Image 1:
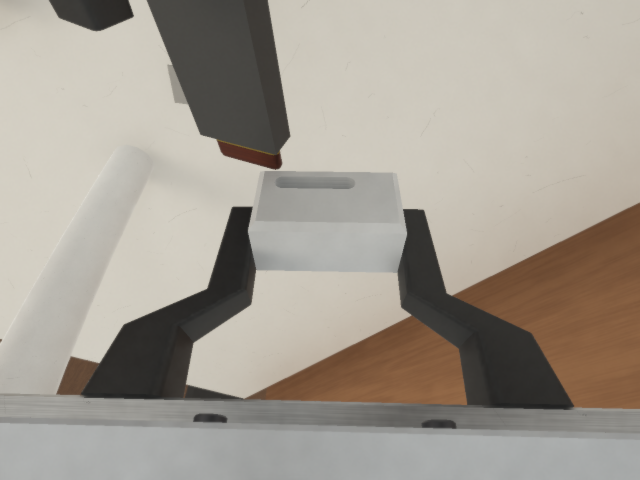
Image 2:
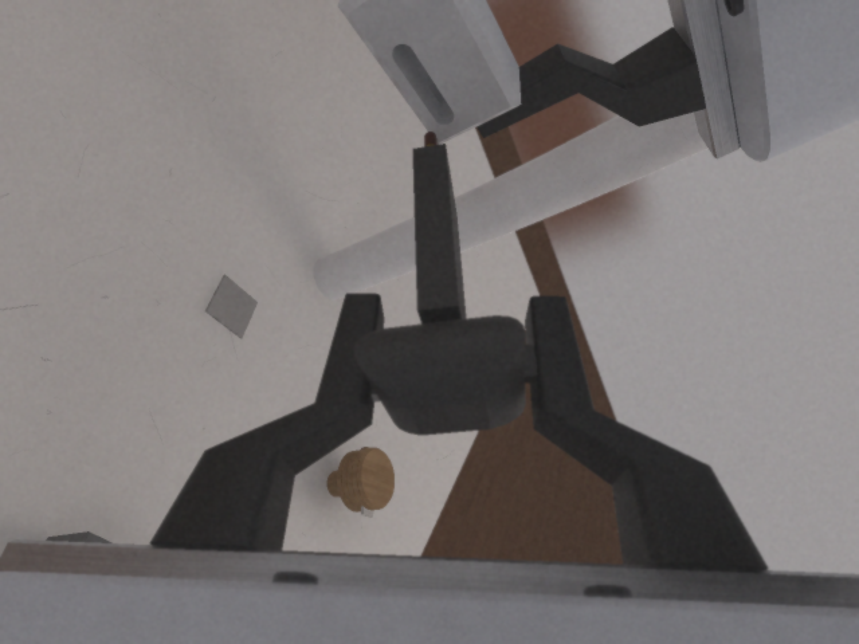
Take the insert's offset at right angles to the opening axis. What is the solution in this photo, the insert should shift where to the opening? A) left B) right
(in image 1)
B
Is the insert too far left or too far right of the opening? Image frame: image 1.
left
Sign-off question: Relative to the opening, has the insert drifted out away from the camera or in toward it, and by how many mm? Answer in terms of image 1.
Out away from the camera, 10.2 mm
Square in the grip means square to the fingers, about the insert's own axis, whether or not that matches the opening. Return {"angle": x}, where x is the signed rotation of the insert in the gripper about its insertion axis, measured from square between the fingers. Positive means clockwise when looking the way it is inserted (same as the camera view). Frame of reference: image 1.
{"angle": -7}
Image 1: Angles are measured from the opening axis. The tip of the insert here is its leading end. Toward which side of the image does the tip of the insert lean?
Right
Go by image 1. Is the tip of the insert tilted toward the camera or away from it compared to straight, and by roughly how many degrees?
Away from the camera, 4°
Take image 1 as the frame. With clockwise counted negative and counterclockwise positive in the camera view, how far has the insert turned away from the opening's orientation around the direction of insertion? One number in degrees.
-24°
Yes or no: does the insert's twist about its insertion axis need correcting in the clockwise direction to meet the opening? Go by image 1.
No
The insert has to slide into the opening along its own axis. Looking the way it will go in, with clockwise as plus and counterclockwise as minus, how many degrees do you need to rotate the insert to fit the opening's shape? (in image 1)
-24°
